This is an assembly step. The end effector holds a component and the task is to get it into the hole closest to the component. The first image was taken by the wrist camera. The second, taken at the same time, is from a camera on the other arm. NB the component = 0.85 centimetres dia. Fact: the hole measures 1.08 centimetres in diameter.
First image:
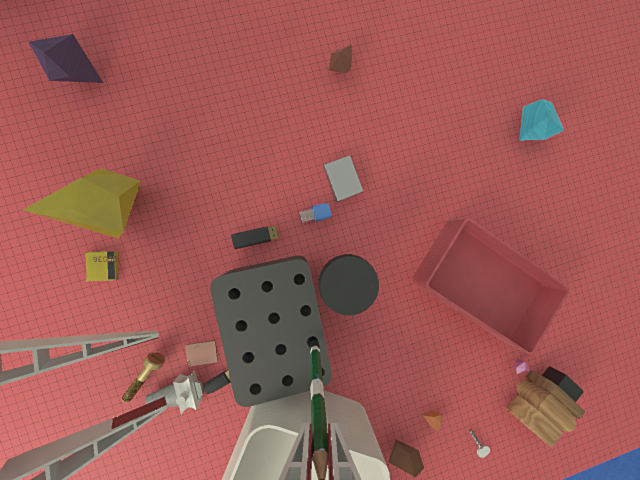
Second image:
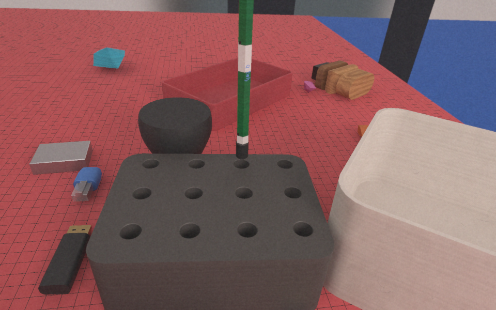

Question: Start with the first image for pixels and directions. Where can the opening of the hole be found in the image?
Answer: [312, 341]
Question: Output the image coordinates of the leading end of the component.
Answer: [314, 344]
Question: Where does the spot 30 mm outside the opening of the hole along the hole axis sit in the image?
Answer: [314, 357]
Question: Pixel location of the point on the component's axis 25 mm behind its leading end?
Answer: [315, 357]
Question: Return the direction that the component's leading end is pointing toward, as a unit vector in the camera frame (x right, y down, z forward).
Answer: [-0.05, 0.00, 1.00]
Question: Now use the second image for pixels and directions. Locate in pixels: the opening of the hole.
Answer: [241, 163]
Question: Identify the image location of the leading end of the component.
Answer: [241, 156]
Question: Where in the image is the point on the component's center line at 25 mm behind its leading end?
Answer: [242, 125]
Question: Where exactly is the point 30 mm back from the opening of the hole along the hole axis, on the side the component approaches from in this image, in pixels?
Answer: [243, 125]
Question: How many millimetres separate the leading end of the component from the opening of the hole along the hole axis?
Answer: 4.9 mm
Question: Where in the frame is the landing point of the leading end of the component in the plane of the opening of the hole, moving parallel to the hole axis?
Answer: [241, 162]
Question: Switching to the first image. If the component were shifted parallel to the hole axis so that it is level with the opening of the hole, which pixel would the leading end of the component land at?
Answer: [314, 341]
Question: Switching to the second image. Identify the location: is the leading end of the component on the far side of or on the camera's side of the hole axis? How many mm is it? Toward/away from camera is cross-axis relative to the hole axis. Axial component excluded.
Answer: 1.6 mm to the far side
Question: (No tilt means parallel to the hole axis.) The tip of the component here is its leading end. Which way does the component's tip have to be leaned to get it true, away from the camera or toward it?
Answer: Toward
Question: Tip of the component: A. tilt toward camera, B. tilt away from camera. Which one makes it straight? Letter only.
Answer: A
